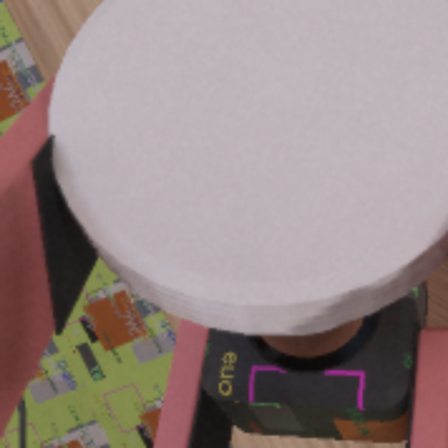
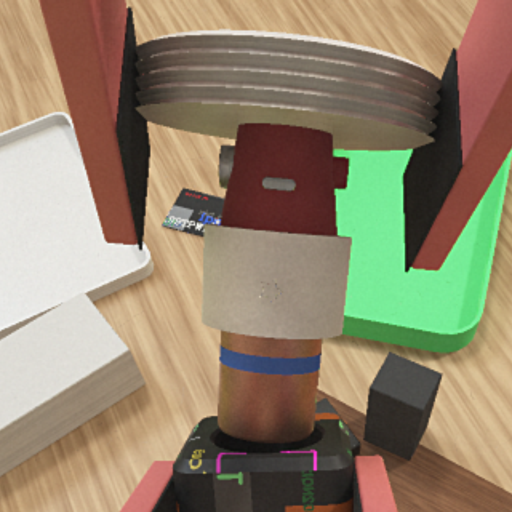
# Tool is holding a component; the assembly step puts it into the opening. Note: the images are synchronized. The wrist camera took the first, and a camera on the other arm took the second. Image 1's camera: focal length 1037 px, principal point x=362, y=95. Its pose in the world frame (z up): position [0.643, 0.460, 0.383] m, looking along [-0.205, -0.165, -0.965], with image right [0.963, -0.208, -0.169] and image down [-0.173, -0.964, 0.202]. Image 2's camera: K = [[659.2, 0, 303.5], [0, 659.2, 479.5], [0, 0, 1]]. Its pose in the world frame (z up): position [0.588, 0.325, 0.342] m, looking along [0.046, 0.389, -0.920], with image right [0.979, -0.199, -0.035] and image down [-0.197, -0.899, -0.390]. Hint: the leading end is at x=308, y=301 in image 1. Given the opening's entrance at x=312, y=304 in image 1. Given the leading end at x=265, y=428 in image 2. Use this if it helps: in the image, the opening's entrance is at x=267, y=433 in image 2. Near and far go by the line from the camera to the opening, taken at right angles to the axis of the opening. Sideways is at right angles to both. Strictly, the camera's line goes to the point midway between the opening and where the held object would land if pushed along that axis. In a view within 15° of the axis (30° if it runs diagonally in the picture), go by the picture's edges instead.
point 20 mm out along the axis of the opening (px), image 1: x=291, y=259
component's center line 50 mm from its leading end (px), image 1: x=287, y=165
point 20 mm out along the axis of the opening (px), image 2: x=263, y=344
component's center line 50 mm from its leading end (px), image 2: x=282, y=185
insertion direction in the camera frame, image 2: [0.03, 0.93, 0.38]
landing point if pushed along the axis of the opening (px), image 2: x=265, y=433
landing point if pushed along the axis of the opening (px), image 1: x=309, y=304
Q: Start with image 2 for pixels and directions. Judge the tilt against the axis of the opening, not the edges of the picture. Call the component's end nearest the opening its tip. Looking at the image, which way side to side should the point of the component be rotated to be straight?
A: Right
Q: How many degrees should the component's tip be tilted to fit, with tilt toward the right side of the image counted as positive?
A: 7°
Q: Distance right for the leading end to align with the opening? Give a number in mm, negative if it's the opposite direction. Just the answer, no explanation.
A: 0
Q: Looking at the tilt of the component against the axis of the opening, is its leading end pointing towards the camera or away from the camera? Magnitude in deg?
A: 0°
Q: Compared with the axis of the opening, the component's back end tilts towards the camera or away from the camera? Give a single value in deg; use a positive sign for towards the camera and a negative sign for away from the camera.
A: 0
